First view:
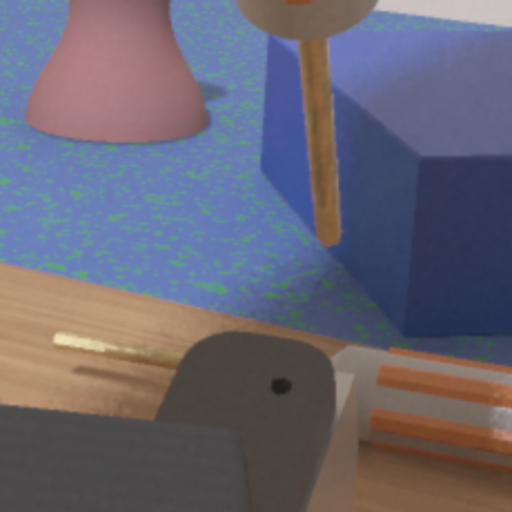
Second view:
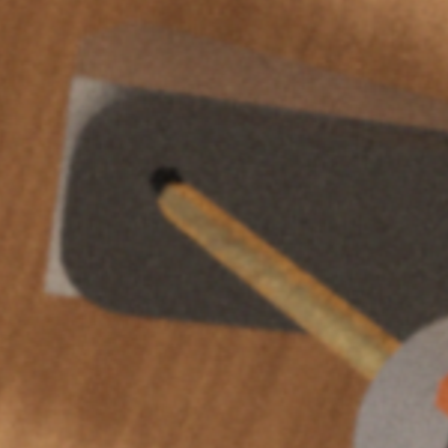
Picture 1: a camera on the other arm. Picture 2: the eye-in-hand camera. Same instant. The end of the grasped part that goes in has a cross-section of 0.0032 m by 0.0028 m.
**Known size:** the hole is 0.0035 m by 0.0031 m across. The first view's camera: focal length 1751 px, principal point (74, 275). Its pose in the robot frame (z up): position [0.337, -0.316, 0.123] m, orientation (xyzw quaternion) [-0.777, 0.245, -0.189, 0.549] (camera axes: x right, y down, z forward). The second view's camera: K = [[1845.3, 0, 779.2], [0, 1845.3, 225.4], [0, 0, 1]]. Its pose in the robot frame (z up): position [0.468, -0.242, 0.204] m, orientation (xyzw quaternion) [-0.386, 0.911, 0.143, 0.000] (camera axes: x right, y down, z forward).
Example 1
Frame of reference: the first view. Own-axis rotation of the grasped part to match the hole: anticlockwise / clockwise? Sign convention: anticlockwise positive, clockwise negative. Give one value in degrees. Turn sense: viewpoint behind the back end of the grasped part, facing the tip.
-3
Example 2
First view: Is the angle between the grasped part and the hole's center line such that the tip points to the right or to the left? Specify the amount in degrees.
Right, 1 degree
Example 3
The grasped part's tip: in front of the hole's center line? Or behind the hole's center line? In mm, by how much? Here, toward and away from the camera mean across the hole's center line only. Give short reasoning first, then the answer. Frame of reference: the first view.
The first view: tip at (329, 236), hole at (280, 385)
The second view: tip at (176, 200), hole at (166, 181)
Let g be the gap along the axis, d the offset away from the first view's camera, and s the offset to the right in the first view
s ≈ 7.8 mm
In the first view it looks 18.3 mm out along the axis: 0.7 g + 0.72 d - 0.02 s = 18.3
In the second view it looks 0.8 mm across the axis (right is positive): -0.98 d - 0.18 s = 0.8
Solving: g = 28.7 mm, d = -2.2 mm
=> In front, 2.2 mm
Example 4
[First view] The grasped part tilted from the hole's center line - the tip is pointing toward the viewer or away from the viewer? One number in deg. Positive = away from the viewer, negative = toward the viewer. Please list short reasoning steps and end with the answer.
If it were straight, the grasped part would be seen about 49° from end-on
It's seen about 30° from end-on
Its back end leans 49 - 30 = 19° toward the viewer, so its tip points away from the viewer
=> 19
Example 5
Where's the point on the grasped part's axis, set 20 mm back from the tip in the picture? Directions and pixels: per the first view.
(322, 152)
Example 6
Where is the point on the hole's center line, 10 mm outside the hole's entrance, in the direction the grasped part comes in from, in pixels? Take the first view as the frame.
(275, 334)
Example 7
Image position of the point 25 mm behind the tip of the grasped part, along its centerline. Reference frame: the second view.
(291, 289)
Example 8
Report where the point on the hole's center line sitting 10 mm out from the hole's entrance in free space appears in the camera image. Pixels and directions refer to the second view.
(166, 214)
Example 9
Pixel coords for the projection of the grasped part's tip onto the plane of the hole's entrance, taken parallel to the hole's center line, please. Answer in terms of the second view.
(173, 105)
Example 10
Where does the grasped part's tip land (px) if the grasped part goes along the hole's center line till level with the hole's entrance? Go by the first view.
(337, 393)
